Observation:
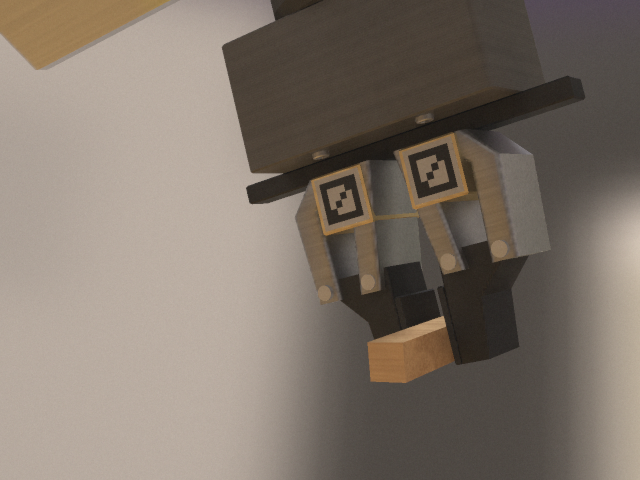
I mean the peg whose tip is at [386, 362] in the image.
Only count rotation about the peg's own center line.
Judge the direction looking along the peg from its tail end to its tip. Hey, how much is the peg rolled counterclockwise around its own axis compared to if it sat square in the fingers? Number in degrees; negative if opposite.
11.1
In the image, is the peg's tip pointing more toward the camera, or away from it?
Toward
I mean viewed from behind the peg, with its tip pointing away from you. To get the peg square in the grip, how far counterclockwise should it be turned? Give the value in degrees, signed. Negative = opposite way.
-11.1
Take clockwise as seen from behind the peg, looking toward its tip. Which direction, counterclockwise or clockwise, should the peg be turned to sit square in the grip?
Clockwise
